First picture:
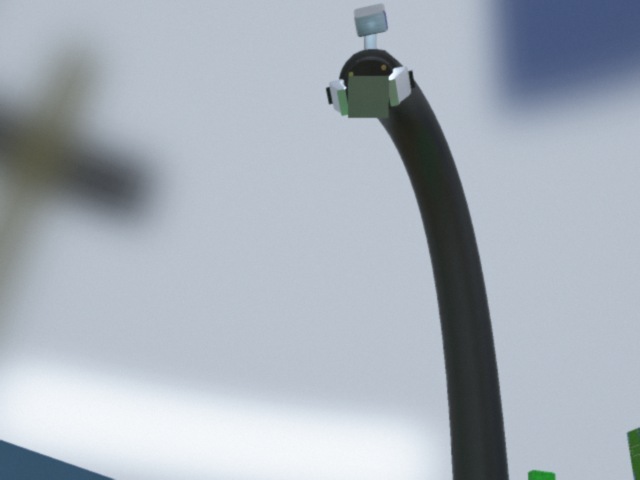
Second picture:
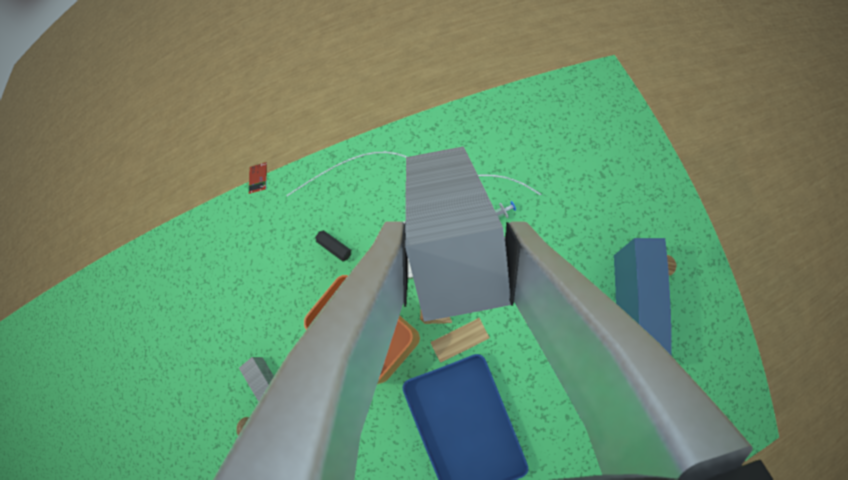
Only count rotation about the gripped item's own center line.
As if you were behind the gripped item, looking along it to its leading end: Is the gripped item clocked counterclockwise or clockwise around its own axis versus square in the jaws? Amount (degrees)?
Counterclockwise, 10.9°

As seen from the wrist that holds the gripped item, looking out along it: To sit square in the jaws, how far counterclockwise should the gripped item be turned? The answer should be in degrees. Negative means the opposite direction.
-10.9
